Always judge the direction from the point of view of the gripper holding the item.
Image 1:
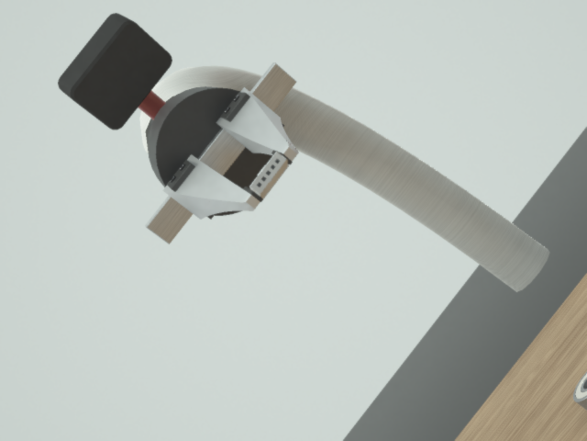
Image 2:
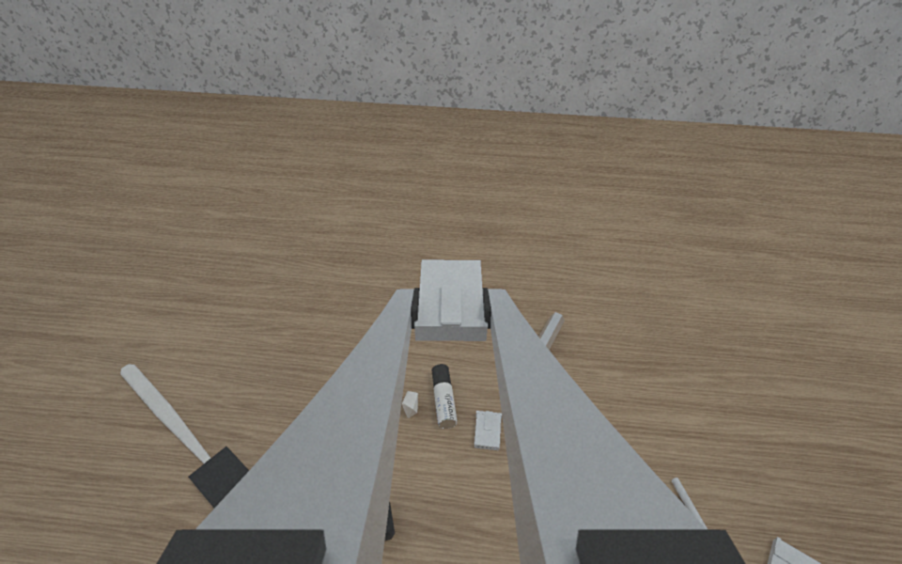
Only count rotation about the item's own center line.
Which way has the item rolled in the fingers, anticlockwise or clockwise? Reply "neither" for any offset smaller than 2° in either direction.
neither
